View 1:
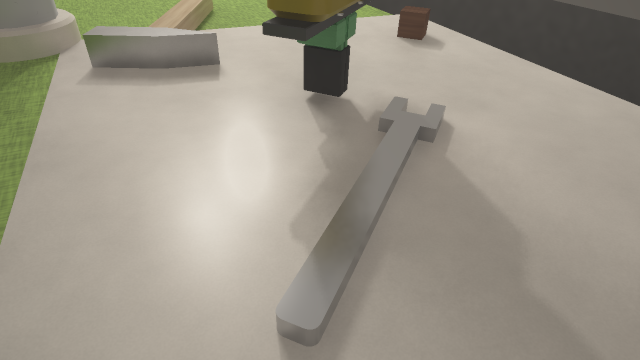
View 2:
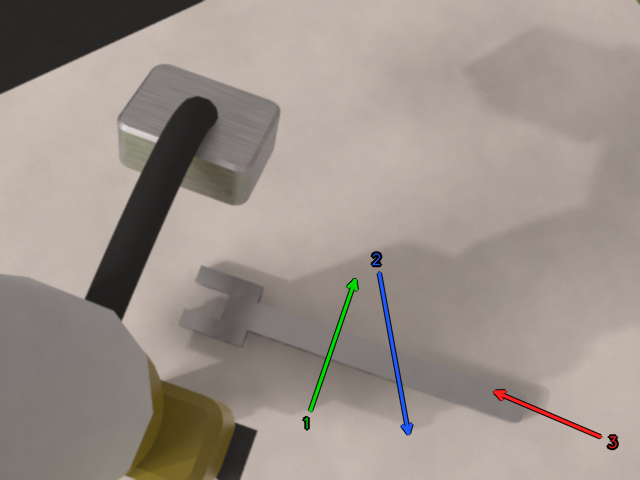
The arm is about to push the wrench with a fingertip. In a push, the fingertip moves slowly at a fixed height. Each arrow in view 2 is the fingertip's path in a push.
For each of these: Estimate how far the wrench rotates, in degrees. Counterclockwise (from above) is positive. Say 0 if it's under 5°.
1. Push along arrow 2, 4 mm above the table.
-28
